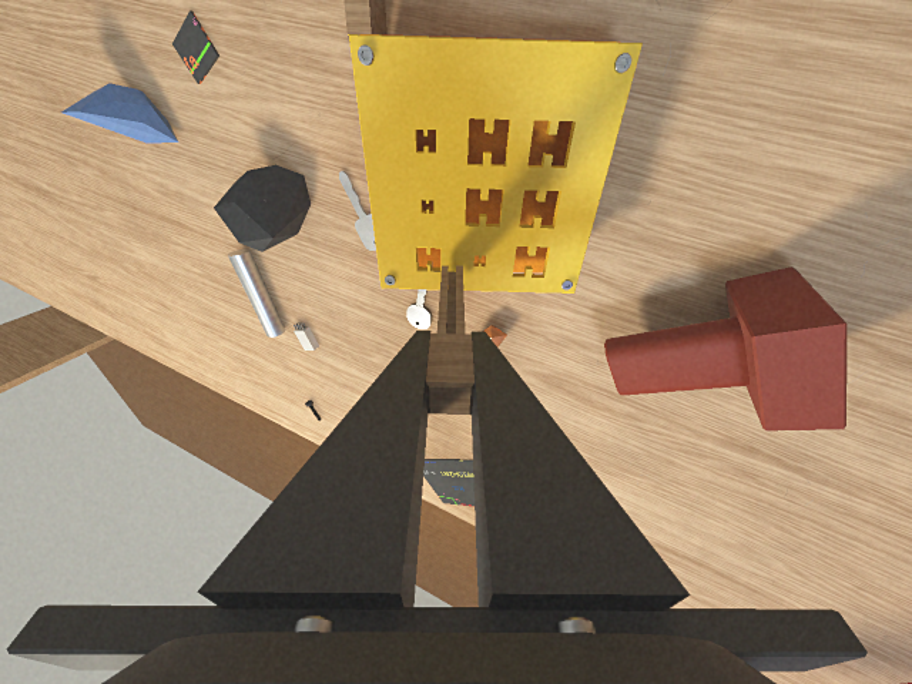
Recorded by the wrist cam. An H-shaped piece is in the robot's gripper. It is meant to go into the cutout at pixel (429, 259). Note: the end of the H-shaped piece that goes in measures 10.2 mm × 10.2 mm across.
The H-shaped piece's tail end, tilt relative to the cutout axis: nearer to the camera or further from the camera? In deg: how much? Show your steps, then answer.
Tip at (452,274)
50 mm back along its center line: (451,336)
If it were straight, that would be at (449,334)
The difference has a component of 2.0 px further from the camera
At about 2.14 px/mm, that's 2.0 / 2.14 = 0.9 mm
Its tail end leans asin(0.9 / 50) = 1° that way, so its tip points nearer to the camera
=> 1° further

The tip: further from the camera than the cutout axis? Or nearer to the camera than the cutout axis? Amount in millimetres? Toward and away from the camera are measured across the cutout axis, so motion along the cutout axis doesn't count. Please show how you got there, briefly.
Tip at (452,274), cutout at (429,259)
Gap along the axis ≈ 3.5 mm
Pushed straight in, it lands at (452,271)
Its miss has a component of 8.9 px further from the camera
Scale that way ≈ 1.87 px/mm
Offset = 8.9 / 1.87 = 4.8 mm
=> 4.8 mm further
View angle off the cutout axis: 24°
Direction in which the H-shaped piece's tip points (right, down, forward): [0.00, -0.62, 0.78]
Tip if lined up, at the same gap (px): (428,262)
